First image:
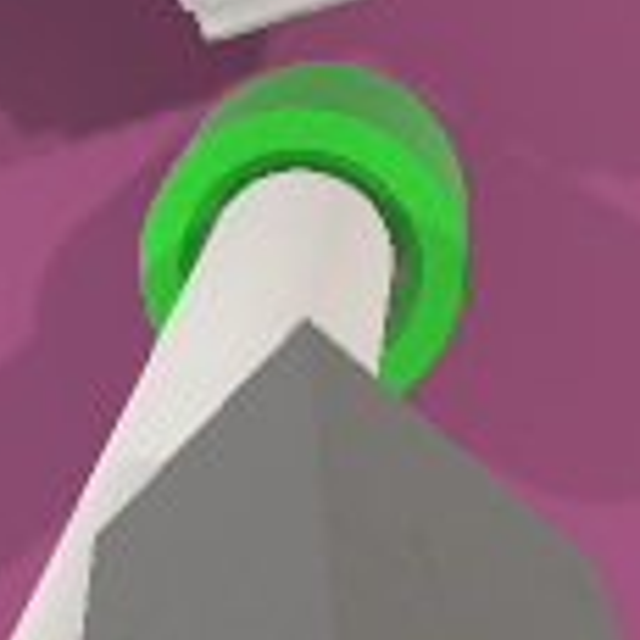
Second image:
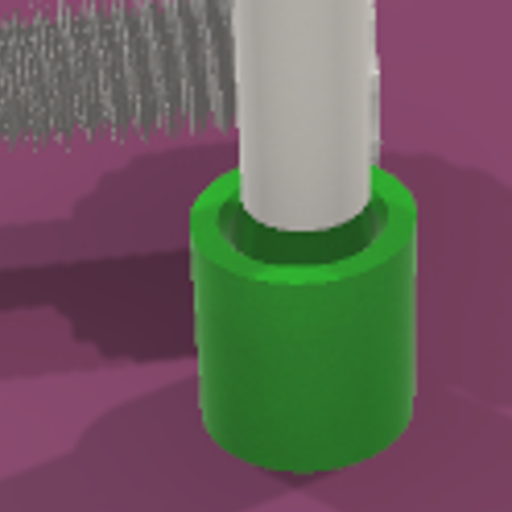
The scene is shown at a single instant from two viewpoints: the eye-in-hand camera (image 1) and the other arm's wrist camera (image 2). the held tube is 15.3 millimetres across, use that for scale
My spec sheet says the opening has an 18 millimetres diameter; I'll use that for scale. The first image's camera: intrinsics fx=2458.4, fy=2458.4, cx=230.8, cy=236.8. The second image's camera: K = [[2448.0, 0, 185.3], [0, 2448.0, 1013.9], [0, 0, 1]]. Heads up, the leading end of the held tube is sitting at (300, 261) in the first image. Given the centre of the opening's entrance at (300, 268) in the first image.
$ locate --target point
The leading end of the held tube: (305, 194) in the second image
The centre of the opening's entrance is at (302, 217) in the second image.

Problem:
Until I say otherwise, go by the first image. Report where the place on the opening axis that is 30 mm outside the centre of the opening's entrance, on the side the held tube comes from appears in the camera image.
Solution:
(271, 362)
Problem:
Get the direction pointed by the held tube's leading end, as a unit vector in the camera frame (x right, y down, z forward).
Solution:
[0.10, -0.21, 0.97]
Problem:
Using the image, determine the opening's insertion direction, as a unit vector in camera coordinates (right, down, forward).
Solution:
[0.10, -0.21, 0.97]
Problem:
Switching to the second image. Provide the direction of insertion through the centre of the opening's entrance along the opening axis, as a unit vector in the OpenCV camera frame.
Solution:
[0.06, 0.63, 0.77]
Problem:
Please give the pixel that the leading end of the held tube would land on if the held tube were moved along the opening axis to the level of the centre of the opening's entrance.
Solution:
(305, 211)
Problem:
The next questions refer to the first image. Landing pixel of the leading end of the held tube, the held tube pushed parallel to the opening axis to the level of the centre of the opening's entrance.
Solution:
(302, 254)
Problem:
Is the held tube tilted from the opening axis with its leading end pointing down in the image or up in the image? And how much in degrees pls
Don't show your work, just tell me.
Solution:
0°
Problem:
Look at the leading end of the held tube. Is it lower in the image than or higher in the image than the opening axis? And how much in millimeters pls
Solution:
higher, 1.2 mm
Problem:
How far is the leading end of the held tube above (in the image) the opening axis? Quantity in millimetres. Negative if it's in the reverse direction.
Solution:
+1.2
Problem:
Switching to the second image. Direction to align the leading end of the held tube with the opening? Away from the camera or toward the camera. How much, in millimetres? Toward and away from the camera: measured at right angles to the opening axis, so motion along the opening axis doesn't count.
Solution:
toward, 1.1 mm
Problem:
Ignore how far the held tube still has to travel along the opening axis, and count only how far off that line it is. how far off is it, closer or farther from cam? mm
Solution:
farther, 1.1 mm
